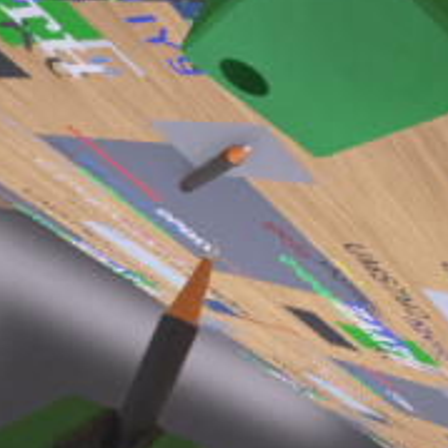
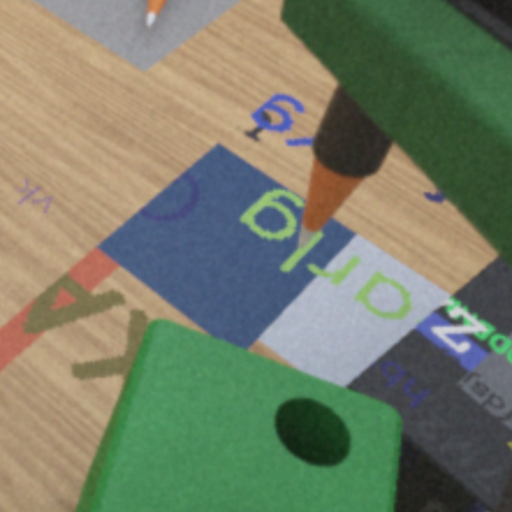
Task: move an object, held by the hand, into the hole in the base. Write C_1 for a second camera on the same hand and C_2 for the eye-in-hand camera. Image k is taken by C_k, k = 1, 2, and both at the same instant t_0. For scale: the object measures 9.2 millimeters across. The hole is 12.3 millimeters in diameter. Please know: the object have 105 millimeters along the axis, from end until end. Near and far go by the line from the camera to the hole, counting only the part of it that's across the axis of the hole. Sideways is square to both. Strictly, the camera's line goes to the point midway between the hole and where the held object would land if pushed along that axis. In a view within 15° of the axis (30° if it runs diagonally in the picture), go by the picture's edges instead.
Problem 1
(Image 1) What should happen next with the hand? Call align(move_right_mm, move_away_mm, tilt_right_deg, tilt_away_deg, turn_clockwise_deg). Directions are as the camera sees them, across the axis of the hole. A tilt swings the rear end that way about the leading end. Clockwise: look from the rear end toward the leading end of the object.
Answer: align(-11.0, -11.0, -2, 1, 0)
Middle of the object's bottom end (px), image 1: (217, 240)
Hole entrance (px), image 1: (244, 78)
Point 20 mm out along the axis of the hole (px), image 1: (205, 154)
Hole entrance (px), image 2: (312, 431)
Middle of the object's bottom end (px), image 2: (301, 246)
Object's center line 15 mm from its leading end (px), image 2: (331, 182)
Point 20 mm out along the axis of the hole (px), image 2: (356, 367)
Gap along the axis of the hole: 33.0 mm
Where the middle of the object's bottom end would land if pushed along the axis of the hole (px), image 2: (238, 361)
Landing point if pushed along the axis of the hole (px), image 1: (276, 122)

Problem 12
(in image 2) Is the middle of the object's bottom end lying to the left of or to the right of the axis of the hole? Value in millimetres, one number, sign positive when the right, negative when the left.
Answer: -15.1

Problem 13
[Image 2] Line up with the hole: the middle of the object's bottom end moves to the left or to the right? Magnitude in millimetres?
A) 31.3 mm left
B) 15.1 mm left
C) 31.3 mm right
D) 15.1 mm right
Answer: D

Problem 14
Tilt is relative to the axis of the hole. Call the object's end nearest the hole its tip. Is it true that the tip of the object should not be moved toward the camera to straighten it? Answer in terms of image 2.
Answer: No

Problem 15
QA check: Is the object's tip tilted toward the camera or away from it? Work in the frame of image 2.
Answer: The tip is tilted 2° away from the camera.
